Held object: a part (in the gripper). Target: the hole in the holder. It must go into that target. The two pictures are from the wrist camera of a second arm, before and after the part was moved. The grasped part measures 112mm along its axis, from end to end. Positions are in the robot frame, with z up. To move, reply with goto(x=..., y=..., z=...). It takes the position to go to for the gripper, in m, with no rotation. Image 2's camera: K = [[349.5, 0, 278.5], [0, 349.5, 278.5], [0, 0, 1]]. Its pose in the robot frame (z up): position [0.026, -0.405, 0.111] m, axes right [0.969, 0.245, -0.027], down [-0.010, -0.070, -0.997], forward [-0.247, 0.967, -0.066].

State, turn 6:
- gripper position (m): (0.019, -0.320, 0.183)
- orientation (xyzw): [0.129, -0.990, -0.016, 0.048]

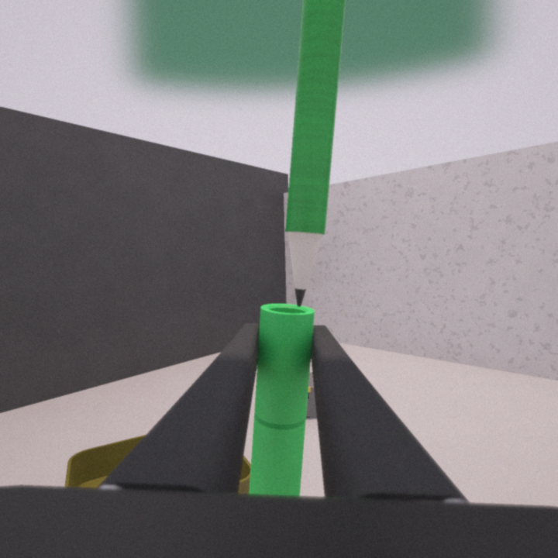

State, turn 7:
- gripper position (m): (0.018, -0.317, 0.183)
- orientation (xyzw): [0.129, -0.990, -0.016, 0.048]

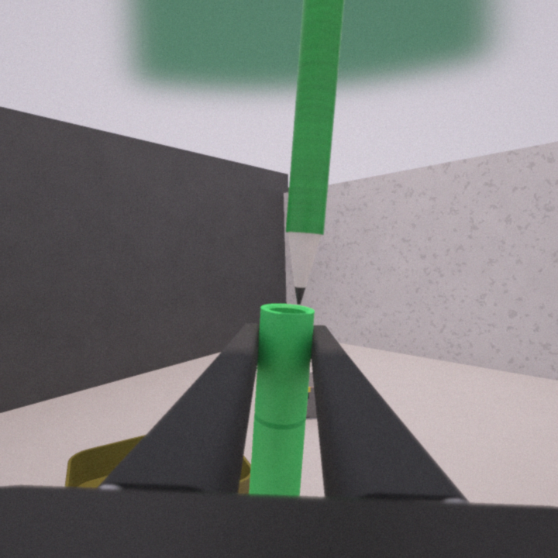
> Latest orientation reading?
[0.129, -0.990, -0.016, 0.048]
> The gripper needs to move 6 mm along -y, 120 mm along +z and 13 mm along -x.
goto(x=0.005, y=-0.323, z=0.303)
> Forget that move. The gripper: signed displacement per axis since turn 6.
(-0.001, 0.003, 0.000)
